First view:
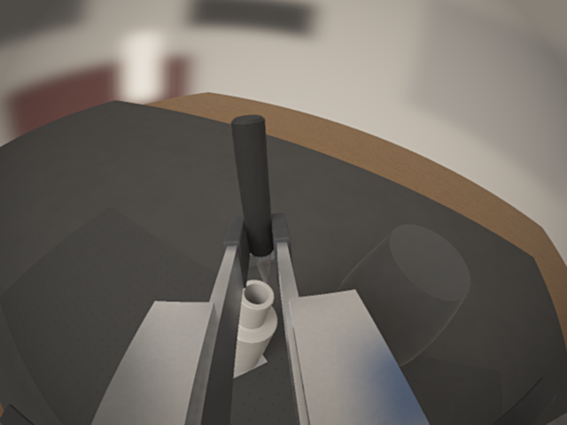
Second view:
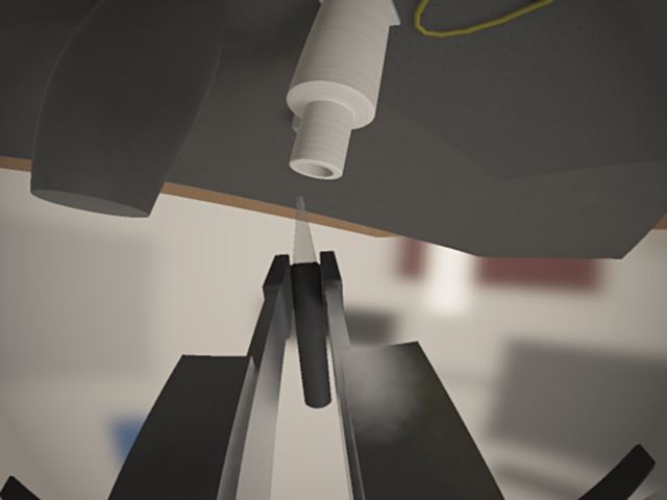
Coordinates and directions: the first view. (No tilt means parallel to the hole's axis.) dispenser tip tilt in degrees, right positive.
15.0
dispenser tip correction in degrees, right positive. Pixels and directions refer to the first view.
-15.0
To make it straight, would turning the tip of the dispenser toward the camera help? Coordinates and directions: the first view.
Yes
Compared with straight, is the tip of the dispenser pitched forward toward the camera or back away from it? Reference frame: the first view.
The tip is pitched back away from the camera.
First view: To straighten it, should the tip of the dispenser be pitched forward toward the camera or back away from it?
The tip should be pitched forward toward the camera.
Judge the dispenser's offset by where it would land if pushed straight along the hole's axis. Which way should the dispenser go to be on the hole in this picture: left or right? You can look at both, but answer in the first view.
left
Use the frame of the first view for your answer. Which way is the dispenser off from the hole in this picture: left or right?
right
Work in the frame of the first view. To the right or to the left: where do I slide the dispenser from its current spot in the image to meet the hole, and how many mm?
To the left, 3 mm
